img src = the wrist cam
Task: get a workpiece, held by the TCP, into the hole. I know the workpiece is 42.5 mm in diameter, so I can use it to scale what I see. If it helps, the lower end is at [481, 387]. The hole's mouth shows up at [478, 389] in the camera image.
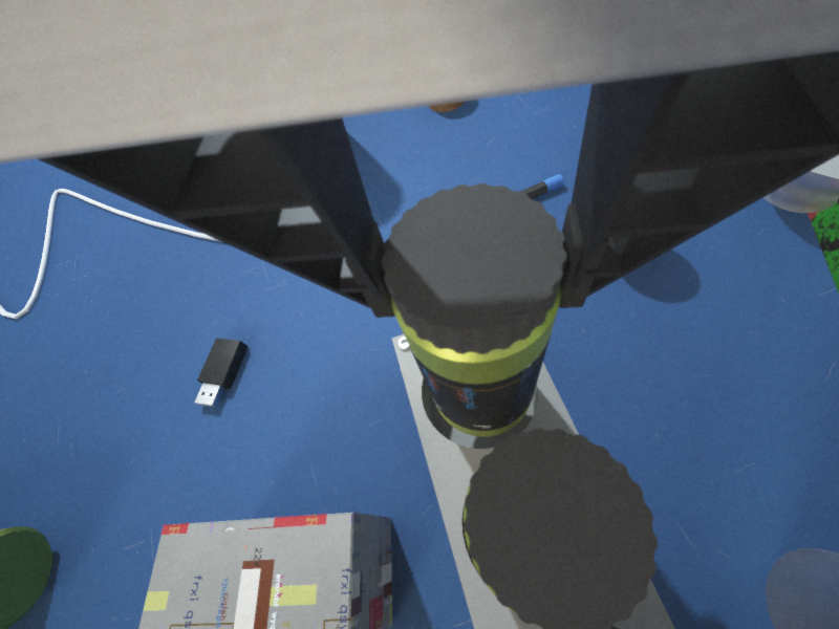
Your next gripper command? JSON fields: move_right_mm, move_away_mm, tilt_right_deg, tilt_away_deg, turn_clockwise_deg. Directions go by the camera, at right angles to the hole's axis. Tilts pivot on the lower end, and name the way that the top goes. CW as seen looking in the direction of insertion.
{"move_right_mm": -1.6, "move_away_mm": 1.4, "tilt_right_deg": 0, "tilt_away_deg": 0, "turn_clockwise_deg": 0}
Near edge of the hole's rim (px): [484, 448]
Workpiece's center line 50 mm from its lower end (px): [477, 339]
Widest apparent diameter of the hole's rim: 116 px
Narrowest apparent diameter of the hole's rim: 111 px
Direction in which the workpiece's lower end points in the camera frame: [0.16, 0.48, 0.86]
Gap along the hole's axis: 5.5 mm
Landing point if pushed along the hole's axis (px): [482, 391]
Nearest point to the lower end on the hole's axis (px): [477, 385]
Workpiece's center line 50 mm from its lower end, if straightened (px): [476, 338]
